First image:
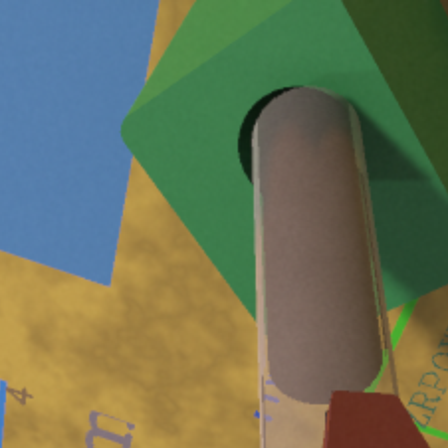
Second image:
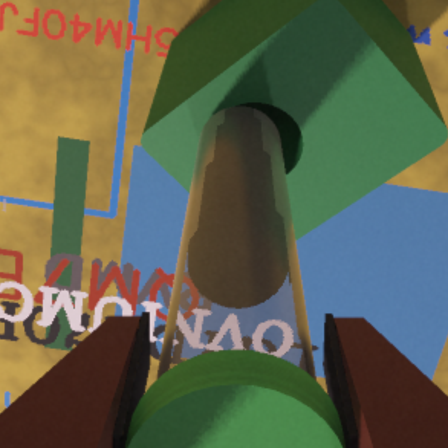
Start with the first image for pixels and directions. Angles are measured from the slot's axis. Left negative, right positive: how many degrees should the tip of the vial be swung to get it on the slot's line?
13°

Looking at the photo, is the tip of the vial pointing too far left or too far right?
It's pointing too far left.

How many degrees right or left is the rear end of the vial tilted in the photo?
13° right.

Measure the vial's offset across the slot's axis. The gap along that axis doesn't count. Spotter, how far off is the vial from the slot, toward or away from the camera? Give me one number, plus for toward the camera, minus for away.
+4 mm
